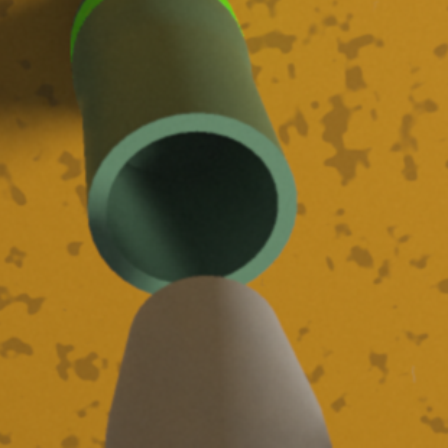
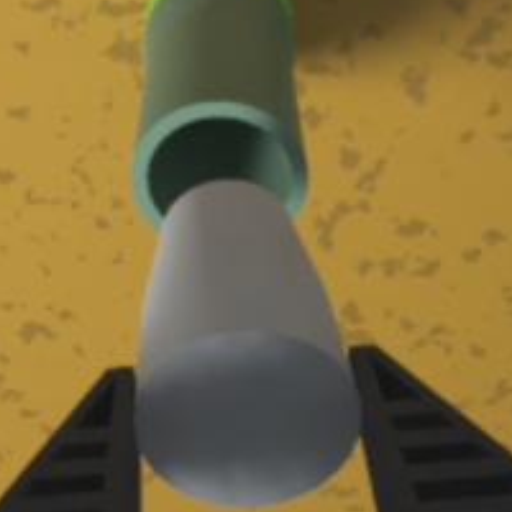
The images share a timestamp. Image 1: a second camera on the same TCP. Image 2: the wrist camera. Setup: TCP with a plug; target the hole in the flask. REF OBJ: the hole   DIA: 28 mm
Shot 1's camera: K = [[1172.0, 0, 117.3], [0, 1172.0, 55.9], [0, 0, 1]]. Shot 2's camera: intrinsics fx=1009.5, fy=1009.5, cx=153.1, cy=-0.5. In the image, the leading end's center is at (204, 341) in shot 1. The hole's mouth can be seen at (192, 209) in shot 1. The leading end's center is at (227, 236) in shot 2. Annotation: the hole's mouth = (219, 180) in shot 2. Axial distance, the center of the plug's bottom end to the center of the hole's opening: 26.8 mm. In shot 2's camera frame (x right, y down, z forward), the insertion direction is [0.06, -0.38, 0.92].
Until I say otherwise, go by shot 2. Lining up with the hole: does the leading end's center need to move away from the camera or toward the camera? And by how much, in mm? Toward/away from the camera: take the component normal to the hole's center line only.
away, 6.4 mm

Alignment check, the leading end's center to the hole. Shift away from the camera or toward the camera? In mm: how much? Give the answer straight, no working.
away, 6.4 mm

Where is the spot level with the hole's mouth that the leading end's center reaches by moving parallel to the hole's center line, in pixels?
(226, 151)

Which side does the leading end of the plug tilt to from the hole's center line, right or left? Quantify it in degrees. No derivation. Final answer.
left, 3°

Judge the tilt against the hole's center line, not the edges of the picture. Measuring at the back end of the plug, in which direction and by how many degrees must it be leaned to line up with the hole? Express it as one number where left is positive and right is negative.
+3°

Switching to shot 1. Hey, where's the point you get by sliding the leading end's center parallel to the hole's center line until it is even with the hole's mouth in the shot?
(184, 244)

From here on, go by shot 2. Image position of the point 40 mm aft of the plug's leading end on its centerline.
(247, 421)

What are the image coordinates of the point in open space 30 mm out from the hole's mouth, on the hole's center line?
(219, 280)

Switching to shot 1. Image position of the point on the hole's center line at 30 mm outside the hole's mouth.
(216, 315)

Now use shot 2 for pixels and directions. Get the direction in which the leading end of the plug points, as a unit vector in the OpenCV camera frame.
[0.00, -0.37, 0.93]

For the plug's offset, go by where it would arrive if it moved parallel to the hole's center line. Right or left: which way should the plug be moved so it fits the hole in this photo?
left

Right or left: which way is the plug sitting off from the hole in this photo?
right
